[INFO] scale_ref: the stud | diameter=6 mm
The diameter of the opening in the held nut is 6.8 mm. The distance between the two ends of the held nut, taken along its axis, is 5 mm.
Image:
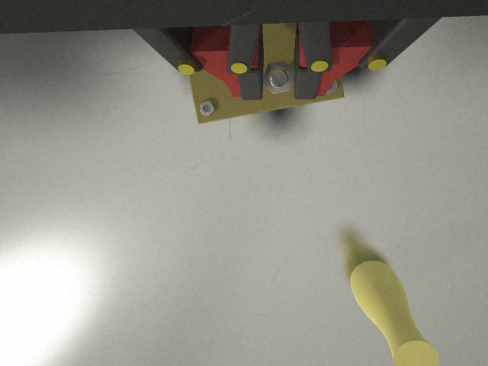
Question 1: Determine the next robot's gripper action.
It's lined up and straight, so slide it straight on.
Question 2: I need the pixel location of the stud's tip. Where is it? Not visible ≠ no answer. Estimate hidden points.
(278, 79)
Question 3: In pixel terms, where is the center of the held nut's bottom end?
(278, 78)
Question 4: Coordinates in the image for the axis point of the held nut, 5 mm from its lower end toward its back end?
(278, 77)
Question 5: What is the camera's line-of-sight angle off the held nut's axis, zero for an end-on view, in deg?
5
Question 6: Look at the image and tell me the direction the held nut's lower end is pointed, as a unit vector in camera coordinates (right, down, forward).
[0.10, -0.22, 0.97]
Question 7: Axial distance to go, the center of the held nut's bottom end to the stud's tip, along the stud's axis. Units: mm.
Can't tell exactly when looking along the axis: probably 0 to 10 mm. A side view would help.
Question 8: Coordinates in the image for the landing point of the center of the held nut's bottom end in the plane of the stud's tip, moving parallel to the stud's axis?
(278, 79)
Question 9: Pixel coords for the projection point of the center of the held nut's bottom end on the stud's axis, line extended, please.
(278, 78)
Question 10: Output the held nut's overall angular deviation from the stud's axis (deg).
0
